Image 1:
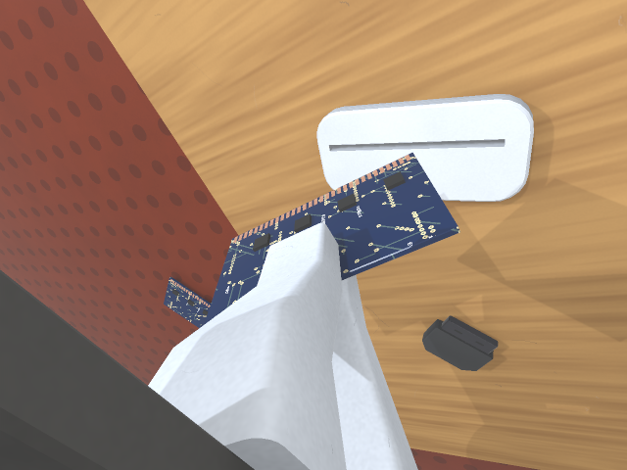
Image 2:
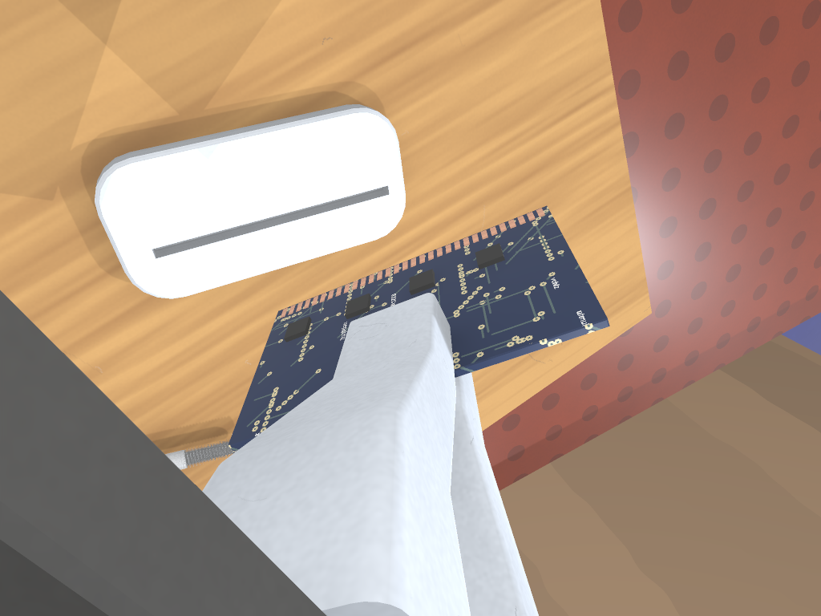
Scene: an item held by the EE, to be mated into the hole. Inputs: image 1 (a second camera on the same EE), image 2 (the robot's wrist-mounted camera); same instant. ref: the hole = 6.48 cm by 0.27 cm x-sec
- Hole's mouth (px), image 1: (408, 145)
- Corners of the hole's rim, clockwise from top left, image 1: (329, 145), (504, 139), (504, 146), (330, 151)
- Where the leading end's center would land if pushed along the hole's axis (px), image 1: (359, 145)
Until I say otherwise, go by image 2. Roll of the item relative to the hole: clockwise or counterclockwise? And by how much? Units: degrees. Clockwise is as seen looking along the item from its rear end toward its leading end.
Counterclockwise, 17°
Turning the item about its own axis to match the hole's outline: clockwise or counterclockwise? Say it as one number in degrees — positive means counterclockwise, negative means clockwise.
-17
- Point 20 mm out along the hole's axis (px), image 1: (395, 169)
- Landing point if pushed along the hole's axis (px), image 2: (345, 203)
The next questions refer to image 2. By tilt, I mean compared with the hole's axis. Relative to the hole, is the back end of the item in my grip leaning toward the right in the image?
No
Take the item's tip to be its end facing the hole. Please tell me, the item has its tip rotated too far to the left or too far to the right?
Too far to the right.
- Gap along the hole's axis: 43 mm
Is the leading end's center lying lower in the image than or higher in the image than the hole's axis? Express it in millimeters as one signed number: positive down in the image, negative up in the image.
-2
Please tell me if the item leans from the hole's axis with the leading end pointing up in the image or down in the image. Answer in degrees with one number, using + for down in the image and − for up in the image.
-3
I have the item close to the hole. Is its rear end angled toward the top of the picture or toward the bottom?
Bottom
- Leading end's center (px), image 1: (317, 200)
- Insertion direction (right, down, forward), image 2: [-0.40, -0.46, 0.79]
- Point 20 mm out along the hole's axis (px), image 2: (295, 247)
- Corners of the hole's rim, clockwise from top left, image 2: (152, 249), (387, 185), (388, 194), (156, 258)
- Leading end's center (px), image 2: (406, 264)
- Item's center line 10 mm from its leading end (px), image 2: (405, 287)
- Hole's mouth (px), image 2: (278, 220)
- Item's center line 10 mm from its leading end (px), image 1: (317, 216)
